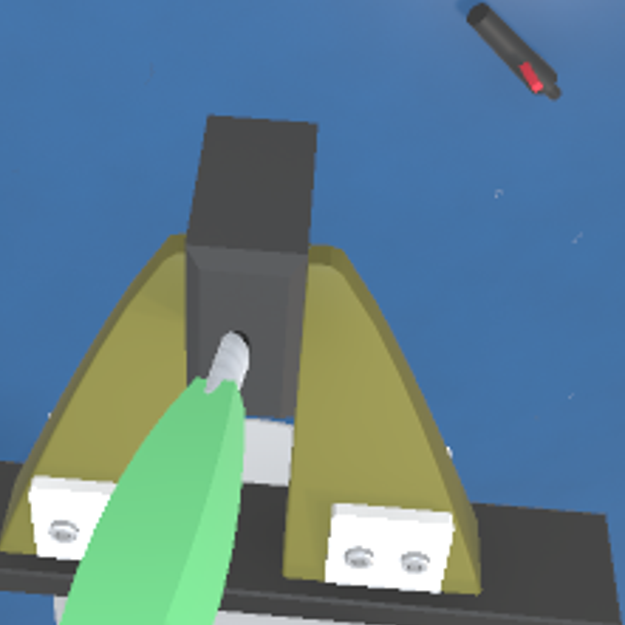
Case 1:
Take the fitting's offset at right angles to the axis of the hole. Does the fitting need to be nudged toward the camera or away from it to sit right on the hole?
Away from it

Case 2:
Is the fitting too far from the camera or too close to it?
Too close to the camera, by 19.9 mm.

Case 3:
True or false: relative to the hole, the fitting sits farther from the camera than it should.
False

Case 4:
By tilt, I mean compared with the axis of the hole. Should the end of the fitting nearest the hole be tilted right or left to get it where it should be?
left

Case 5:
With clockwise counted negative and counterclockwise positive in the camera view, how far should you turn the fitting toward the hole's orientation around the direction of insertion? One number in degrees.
-14°

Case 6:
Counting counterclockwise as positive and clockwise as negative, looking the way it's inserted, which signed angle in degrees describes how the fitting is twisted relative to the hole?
14°

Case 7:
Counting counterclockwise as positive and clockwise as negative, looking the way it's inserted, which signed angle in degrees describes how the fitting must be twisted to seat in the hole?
-14°
